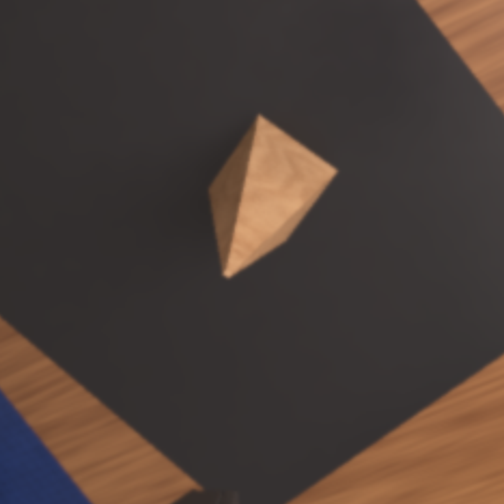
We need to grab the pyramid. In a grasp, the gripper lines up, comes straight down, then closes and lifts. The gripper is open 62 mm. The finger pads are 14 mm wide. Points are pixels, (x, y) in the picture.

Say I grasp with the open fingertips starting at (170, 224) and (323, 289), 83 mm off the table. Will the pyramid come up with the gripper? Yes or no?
Yes
